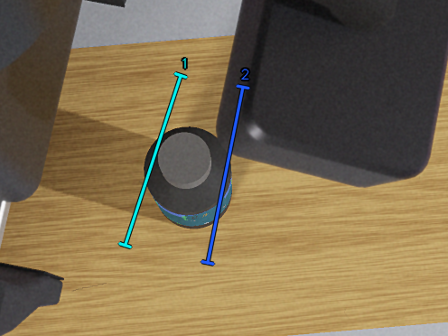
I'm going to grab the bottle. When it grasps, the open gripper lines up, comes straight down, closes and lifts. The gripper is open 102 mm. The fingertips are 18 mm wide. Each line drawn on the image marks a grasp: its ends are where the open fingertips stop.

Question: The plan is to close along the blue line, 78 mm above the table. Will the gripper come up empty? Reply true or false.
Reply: true
